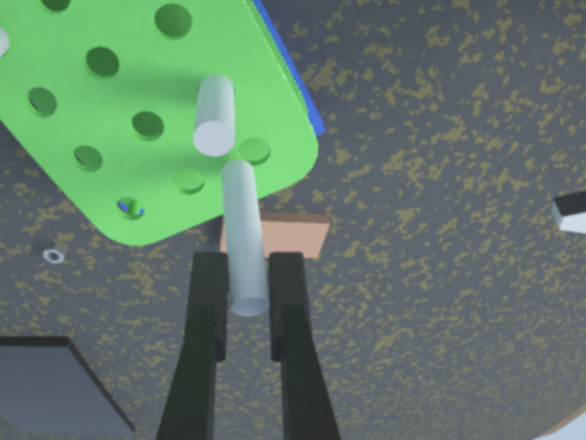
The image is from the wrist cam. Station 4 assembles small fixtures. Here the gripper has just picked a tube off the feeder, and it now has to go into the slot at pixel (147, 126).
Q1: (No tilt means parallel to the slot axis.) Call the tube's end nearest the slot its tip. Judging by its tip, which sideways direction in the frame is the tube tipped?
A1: Left

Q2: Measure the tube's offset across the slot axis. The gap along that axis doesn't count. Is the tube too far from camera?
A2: Yes

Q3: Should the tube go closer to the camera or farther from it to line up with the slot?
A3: Closer

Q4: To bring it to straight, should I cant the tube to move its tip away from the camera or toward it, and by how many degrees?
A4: Tip away from the camera, 10°

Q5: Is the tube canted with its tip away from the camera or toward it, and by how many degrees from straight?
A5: Tip toward the camera, 10°

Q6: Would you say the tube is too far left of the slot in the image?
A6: No

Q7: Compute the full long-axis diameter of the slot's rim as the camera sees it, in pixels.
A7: 35

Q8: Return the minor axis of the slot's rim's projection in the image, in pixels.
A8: 30

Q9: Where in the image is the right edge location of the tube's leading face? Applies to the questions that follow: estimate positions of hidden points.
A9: (251, 170)

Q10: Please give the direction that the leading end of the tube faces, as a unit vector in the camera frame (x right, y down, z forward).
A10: [-0.09, -0.74, 0.66]

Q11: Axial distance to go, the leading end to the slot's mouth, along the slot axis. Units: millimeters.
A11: 4.0 mm

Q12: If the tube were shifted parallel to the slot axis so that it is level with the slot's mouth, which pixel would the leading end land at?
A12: (236, 162)

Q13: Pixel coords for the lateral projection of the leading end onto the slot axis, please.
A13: (145, 133)

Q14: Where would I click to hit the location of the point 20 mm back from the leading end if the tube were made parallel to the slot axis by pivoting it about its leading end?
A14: (238, 213)
